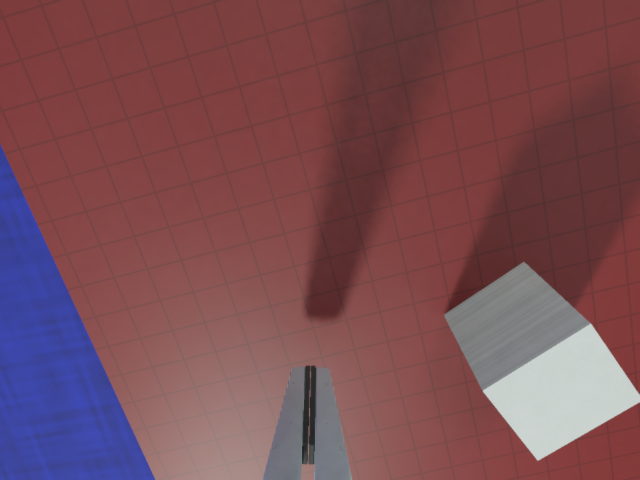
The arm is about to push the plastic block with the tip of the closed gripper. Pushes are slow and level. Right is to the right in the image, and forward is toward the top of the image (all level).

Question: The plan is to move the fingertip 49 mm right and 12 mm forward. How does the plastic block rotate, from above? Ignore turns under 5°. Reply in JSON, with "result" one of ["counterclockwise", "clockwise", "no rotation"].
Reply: {"result": "clockwise"}
